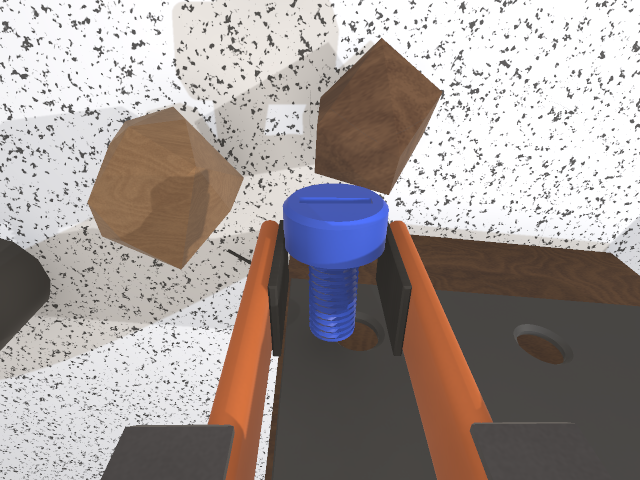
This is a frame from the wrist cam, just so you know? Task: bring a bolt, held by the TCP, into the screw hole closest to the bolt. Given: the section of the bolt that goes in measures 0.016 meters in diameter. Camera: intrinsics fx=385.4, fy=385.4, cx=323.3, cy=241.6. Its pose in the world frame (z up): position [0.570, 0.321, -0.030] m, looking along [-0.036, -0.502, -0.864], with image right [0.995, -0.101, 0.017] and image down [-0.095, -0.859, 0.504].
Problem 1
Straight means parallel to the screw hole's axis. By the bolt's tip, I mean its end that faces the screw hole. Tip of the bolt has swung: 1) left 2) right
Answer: 2
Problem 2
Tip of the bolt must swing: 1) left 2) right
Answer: 1
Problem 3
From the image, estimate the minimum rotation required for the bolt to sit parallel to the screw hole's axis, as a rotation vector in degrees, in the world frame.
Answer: [1, 0, -6]
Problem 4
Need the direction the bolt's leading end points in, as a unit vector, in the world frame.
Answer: [-0.11, -0.99, 0.01]
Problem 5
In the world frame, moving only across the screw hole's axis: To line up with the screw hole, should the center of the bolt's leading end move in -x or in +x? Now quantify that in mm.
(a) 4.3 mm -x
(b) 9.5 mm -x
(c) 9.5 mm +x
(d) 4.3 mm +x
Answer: c
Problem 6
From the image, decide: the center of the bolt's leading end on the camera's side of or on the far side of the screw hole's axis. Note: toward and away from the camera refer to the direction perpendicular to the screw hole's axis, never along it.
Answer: Camera's side
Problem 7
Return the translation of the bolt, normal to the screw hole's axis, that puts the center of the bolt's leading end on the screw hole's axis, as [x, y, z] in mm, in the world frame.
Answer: [9.5, -2.0, -4.6]
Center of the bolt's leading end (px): [332, 326]
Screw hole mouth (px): [356, 329]
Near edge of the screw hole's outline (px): [354, 346]
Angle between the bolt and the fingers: 90°
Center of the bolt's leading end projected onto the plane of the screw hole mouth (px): [330, 336]
